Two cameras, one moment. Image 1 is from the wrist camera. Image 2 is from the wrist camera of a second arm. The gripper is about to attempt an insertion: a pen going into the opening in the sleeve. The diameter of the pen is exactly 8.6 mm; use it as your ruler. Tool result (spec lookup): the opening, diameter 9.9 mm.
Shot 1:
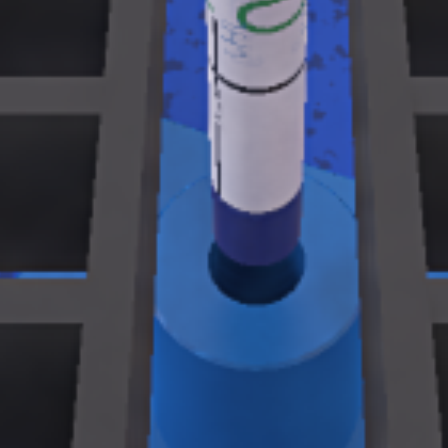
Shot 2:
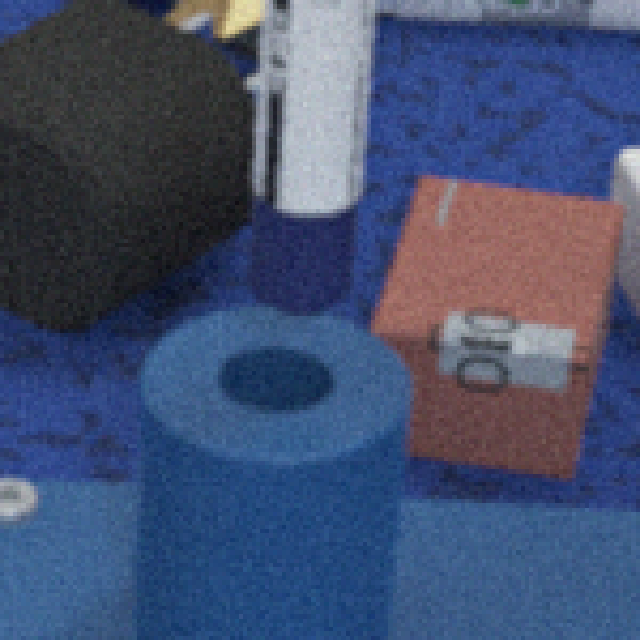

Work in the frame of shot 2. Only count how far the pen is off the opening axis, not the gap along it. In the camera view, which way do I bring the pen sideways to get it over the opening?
To the left

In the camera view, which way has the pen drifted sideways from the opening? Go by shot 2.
To the right

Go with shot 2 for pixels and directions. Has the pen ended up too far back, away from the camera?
Yes
